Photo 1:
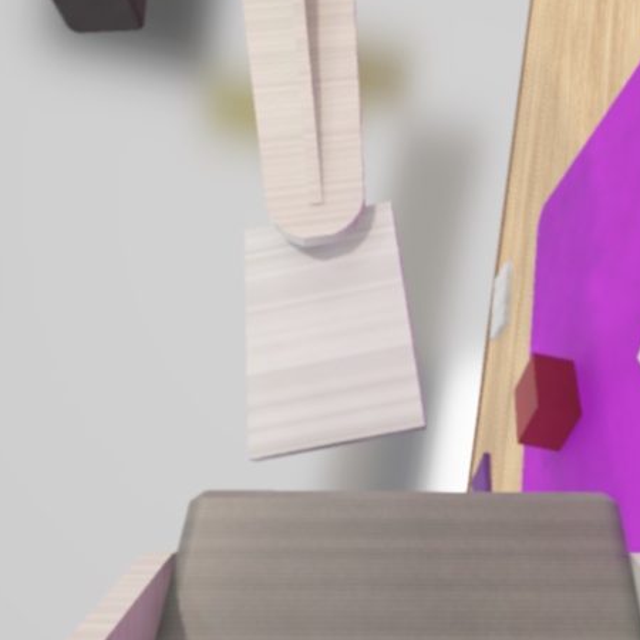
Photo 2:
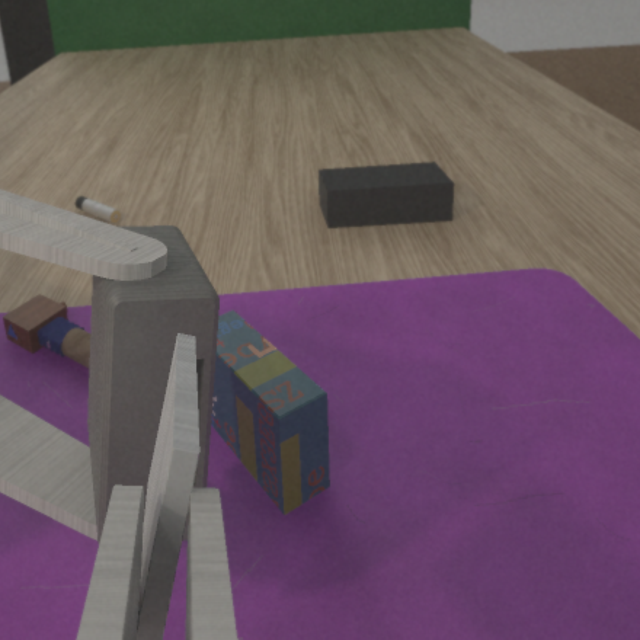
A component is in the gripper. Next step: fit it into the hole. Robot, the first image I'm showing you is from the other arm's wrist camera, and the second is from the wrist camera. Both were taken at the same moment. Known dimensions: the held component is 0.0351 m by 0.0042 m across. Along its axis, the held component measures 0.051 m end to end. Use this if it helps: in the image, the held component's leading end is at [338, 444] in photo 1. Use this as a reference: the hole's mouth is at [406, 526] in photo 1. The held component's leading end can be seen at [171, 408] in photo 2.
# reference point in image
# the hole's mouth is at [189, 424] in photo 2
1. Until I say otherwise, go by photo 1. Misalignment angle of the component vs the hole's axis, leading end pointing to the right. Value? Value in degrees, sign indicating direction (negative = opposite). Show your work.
Leading end at [338, 444]
30 mm back along its center line: [326, 301]
If it were straight, that would be at [351, 313]
The difference has a component of 23.8 px to the left
At about 4.45 px/mm, that's 23.8 / 4.45 = 5.3 mm
Its rear end leans asin(5.3 / 30) = 10° that way, so its leading end points to the right
So: +10
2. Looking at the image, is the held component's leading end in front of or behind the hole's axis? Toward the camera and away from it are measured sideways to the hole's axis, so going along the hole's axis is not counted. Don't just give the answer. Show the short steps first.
Photo 1: leading end at [338, 444], hole at [406, 526]
Photo 2: leading end at [171, 408], hole at [189, 424]
Let g be the gap along the axis, d the offset away from photo 1's camera, and s the offset to the right in photo 1
s ≈ -14.2 mm
In photo 1 it looks 14.1 mm out along the axis: 0.97 g - 0.25 d - 0.01 s = 14.1
In photo 2 it looks -2.8 mm across the axis (right is positive): 0.96 d - 0.28 s = -2.8
Solving: g = 12.6 mm, d = -7.1 mm
So: In front
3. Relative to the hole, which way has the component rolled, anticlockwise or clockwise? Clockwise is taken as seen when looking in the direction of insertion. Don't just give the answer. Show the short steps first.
Across its leading end, its midline runs from [252, 461] to [426, 427]
Matched to the hole, that would run from [247, 459] to [426, 430]
So it's rolled about 9° clockwise
So: Clockwise
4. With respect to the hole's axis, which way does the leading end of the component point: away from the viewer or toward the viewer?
Away
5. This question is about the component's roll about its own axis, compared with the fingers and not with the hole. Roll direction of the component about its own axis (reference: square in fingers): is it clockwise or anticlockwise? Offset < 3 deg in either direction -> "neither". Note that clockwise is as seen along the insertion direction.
Clockwise
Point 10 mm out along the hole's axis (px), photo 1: [408, 472]
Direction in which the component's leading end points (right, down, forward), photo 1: [0.16, 0.85, -0.49]
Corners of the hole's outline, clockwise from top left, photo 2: [183, 360], [204, 358], [195, 485], [175, 488]
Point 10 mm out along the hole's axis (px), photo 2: [198, 450]
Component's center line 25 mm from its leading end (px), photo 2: [168, 468]
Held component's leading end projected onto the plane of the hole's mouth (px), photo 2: [162, 377]
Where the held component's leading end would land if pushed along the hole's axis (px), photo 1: [332, 513]
